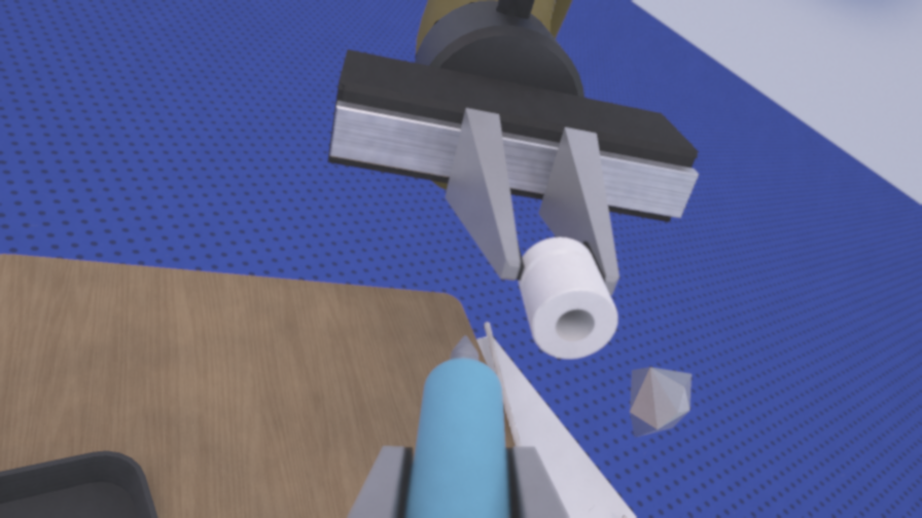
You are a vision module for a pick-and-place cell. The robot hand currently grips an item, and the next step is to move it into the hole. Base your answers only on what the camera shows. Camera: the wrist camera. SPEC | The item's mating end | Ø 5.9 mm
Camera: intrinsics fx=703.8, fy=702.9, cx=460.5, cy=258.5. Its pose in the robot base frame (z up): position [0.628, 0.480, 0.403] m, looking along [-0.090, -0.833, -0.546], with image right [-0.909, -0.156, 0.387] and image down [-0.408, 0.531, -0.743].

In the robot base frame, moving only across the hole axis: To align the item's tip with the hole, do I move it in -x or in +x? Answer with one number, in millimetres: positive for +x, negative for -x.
-21.7
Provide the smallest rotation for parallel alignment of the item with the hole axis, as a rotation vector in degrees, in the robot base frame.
[-6, -2, 9]
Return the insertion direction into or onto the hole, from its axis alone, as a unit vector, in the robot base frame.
[0.19, -0.97, -0.12]
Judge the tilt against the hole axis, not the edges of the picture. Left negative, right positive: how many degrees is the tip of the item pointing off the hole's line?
3°
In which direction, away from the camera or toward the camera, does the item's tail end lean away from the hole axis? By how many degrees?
toward, 10°
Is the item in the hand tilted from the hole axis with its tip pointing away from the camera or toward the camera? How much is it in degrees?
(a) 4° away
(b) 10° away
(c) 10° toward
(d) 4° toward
b
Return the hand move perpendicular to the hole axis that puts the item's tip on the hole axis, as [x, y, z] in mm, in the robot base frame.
[-21.7, -5.6, 10.1]
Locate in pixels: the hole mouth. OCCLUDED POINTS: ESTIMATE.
[575, 325]
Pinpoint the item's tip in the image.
[465, 337]
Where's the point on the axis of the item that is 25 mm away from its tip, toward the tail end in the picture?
[462, 399]
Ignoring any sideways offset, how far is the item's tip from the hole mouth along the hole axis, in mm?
1.5 mm
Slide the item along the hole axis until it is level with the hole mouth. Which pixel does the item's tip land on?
[464, 333]
